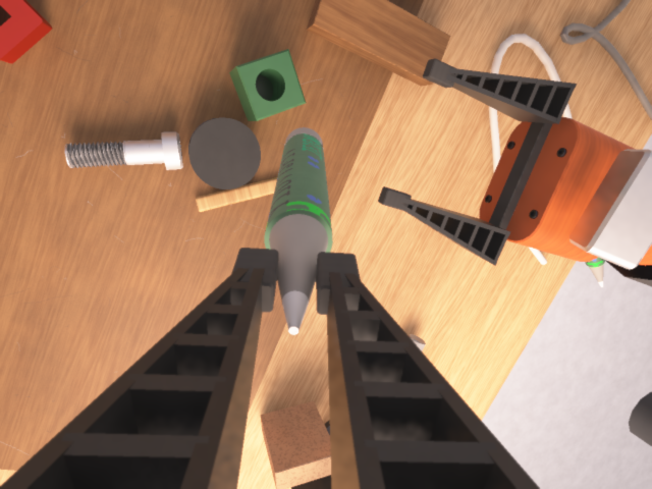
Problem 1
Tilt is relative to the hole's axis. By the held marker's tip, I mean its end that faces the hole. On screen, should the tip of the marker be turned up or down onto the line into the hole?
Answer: down
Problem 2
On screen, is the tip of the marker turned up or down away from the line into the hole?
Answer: up
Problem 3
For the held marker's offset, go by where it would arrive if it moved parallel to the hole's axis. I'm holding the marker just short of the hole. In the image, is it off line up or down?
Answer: down
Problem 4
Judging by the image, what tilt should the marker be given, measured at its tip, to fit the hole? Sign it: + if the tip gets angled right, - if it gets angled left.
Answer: -16°
